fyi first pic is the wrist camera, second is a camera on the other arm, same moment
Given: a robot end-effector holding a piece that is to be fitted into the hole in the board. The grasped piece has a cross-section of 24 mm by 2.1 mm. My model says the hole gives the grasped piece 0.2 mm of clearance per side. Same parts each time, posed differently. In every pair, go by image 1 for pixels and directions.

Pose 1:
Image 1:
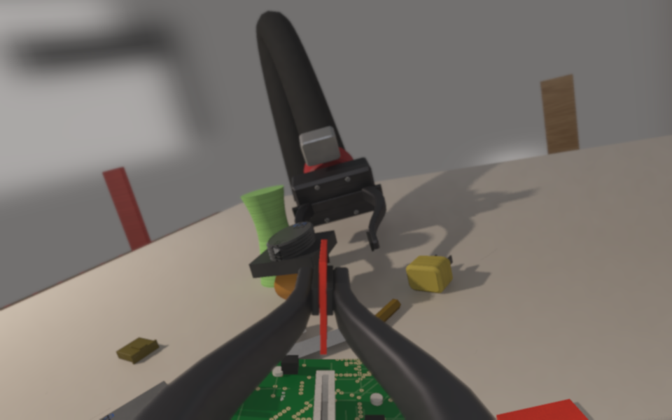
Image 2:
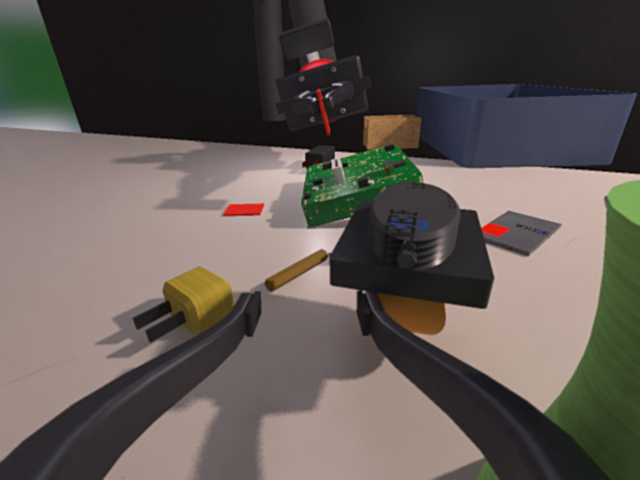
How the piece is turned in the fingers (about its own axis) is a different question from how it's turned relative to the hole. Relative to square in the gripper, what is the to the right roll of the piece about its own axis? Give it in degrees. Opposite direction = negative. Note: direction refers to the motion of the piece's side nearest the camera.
0

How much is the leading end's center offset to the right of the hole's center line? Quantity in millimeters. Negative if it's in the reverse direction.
0.0

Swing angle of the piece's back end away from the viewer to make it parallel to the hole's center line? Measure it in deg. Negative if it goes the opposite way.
0
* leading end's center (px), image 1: (324, 334)
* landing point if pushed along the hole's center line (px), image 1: (324, 395)

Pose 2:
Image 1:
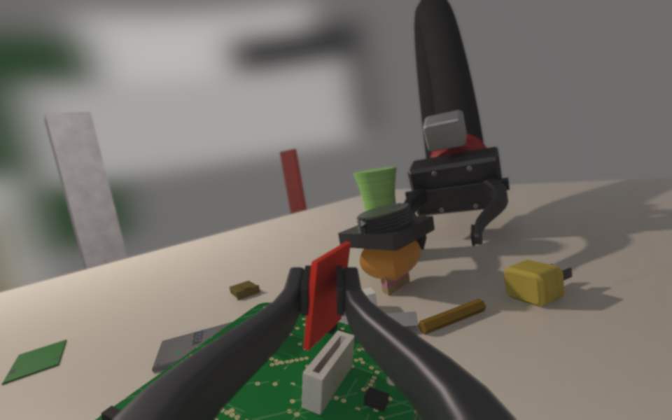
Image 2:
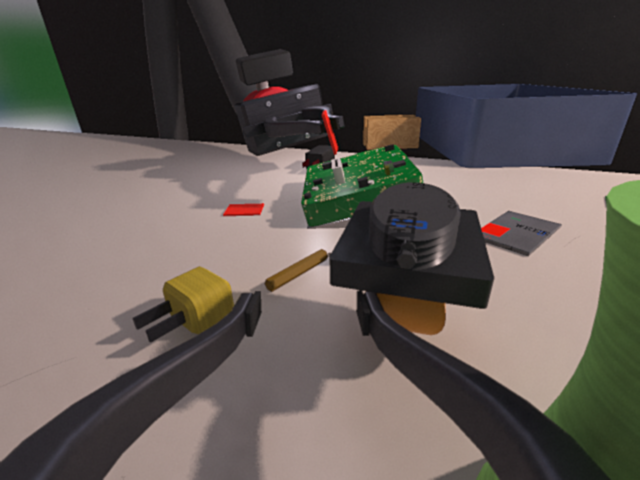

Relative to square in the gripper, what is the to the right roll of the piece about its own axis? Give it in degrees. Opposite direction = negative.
-29

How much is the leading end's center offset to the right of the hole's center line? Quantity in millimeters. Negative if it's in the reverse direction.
-3.0

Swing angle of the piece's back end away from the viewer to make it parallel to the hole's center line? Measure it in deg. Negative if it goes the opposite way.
1
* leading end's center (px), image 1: (323, 333)
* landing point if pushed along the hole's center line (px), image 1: (322, 354)

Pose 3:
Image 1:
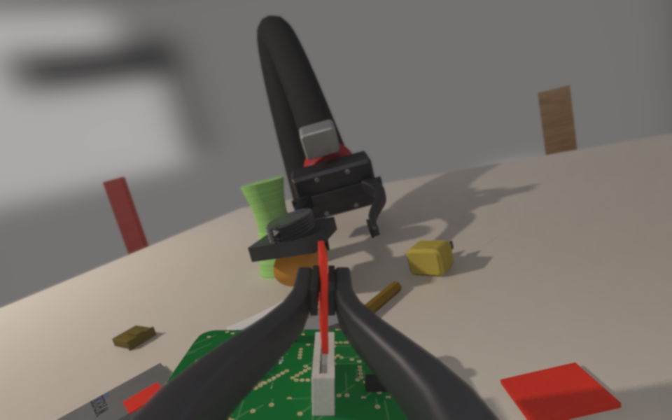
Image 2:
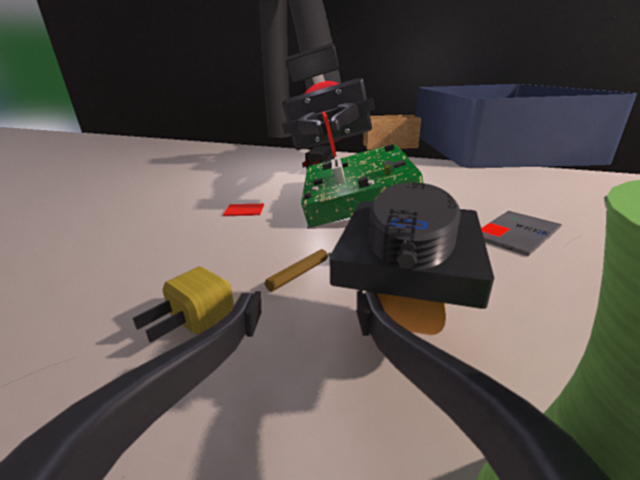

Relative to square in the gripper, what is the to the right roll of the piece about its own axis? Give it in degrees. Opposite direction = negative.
4

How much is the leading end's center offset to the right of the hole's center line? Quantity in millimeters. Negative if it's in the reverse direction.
-0.1

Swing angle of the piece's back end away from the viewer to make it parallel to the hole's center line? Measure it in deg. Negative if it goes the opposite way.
-3
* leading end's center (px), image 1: (323, 336)
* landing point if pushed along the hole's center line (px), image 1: (323, 356)

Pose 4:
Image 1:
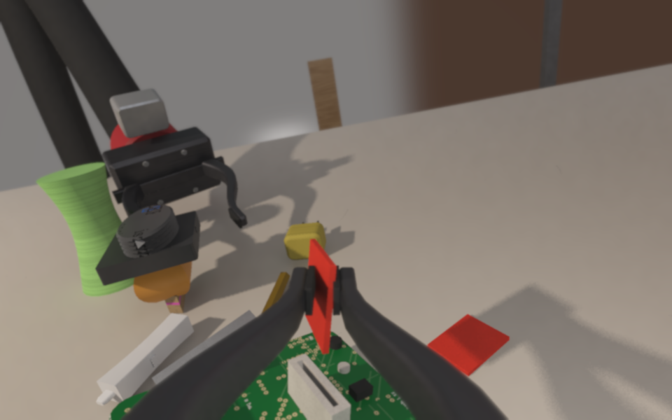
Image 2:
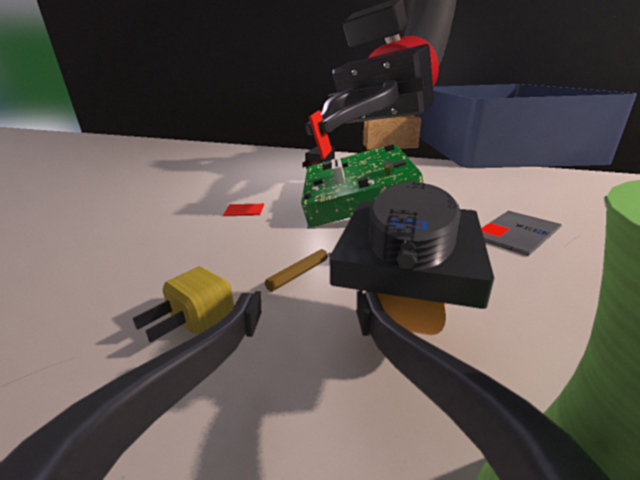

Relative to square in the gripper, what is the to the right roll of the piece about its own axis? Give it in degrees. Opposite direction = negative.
18

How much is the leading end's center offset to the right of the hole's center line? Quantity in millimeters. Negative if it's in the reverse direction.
-0.8

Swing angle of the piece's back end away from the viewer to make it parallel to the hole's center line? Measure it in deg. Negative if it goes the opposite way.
-1
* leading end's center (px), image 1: (315, 333)
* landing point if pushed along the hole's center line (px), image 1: (315, 359)

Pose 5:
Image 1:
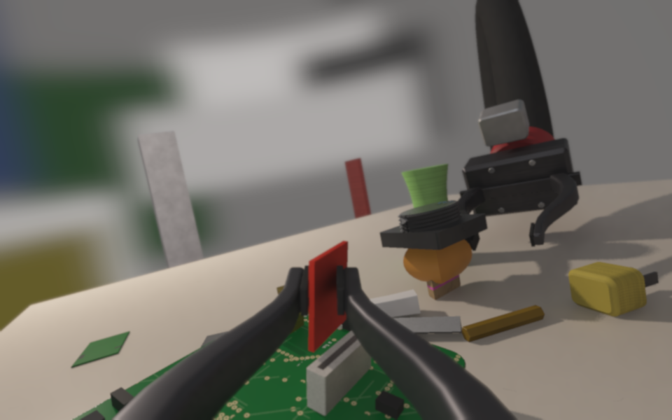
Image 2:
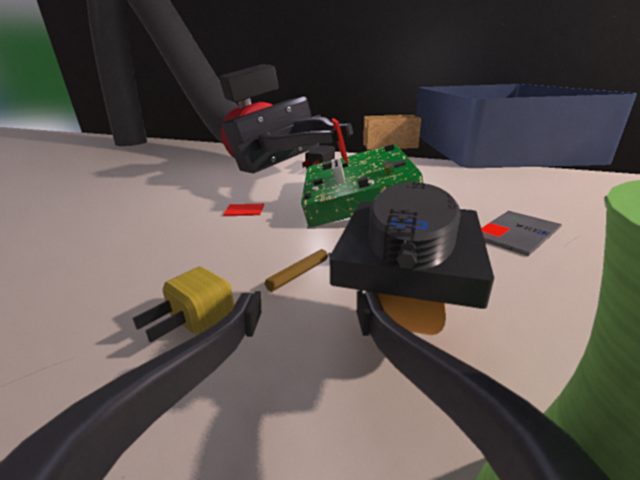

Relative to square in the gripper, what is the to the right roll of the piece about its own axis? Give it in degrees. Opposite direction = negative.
-28

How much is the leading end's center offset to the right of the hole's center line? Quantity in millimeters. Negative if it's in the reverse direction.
-4.5

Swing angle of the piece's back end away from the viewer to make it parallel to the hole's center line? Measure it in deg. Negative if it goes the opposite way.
1
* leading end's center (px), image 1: (328, 334)
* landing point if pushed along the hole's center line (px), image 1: (328, 338)

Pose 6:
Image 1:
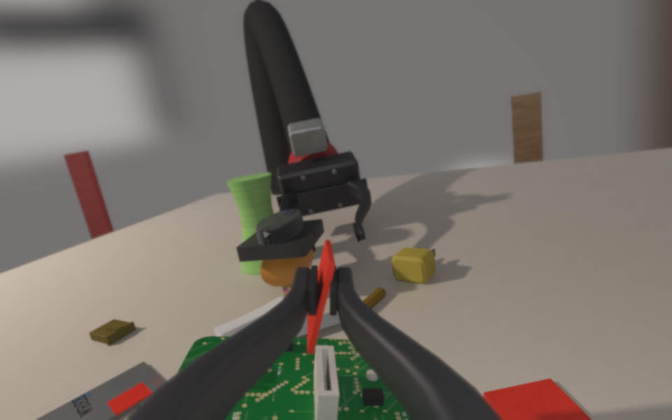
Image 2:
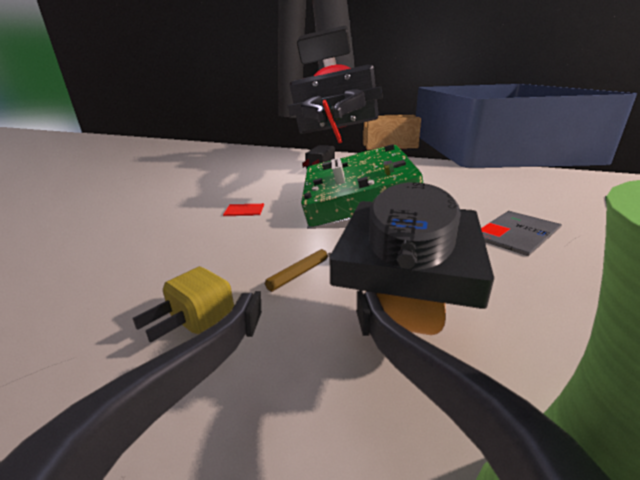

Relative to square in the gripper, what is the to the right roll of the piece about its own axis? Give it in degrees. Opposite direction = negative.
4

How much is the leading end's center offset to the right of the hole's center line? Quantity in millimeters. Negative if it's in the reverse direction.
-6.8

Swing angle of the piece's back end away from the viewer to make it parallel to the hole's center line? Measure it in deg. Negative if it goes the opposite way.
0
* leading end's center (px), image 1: (310, 333)
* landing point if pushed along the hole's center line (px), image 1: (307, 374)
